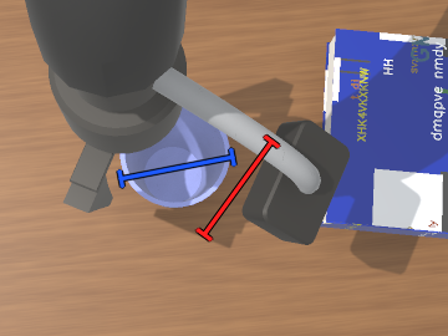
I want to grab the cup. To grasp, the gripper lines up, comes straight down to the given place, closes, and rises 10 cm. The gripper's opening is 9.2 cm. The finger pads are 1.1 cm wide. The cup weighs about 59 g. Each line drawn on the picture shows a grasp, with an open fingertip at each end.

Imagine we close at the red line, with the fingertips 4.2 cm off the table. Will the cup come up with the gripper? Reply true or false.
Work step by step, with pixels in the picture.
Open fingertips: (204, 234) and (271, 141)
Way in: clear.
Between the pads: nothing. They close 0.6 cm to the side of it.
Answer: false
